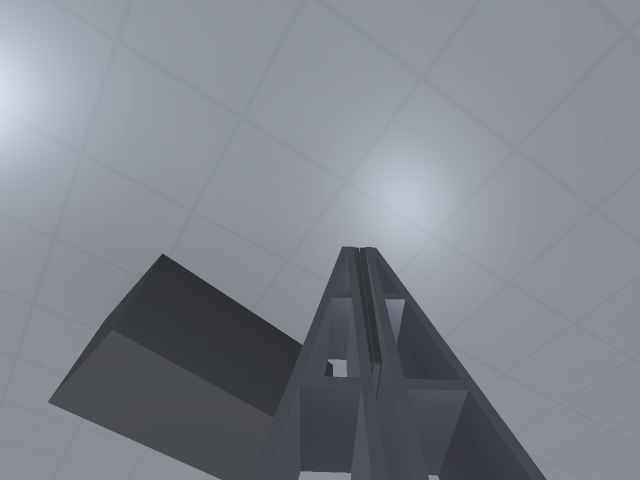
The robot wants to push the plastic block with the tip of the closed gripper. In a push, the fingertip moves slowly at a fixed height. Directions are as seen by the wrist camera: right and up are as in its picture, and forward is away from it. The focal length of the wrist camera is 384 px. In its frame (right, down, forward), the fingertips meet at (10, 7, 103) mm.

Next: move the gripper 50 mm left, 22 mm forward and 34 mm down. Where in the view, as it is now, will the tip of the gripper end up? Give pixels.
(199, 365)

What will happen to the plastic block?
It slides, and turns counterclockwise by about 25° (seen from above).
